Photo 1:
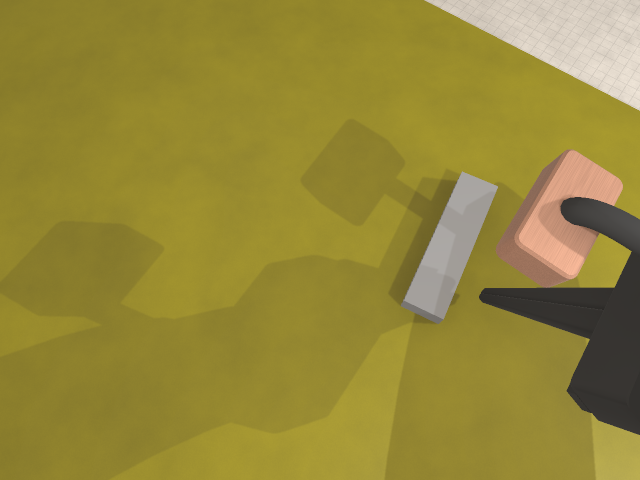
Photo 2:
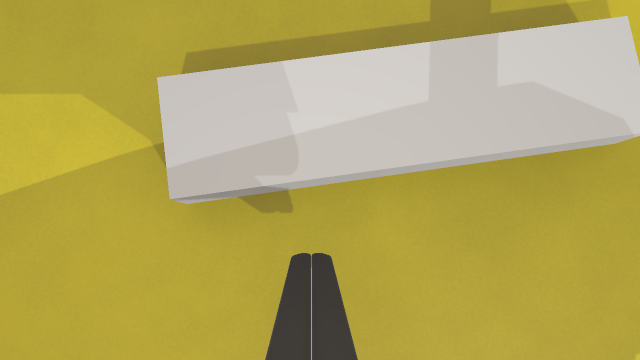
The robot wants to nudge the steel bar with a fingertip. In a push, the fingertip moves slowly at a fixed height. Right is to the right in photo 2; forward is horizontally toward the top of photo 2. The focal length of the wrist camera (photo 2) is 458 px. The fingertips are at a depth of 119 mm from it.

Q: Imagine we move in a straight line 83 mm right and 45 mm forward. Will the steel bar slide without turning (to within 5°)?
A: No.

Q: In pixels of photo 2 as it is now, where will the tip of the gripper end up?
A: (612, 96)

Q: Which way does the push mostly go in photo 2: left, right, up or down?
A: right

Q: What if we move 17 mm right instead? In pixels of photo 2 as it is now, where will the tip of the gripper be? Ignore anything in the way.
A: (378, 261)
